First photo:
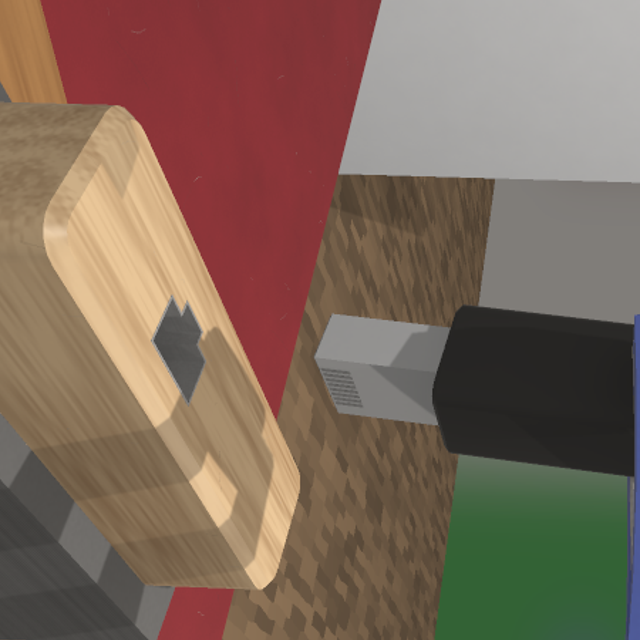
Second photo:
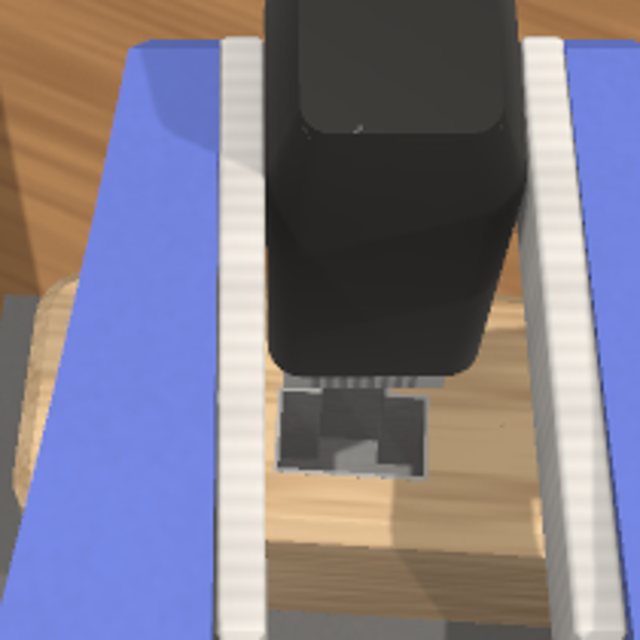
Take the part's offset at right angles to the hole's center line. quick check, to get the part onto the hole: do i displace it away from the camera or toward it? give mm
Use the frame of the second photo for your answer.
away from the camera, 1 mm
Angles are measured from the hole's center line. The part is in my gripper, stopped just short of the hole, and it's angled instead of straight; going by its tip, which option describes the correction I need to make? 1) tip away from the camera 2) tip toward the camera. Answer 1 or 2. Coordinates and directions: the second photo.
2
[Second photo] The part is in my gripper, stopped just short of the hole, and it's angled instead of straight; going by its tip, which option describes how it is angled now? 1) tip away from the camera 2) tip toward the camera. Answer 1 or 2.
1
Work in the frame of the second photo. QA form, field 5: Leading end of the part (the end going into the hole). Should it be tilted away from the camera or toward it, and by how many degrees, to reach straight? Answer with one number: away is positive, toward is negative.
-6.4°
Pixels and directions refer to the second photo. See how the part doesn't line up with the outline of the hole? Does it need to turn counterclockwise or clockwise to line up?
clockwise
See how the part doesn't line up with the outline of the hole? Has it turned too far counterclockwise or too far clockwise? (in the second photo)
counterclockwise
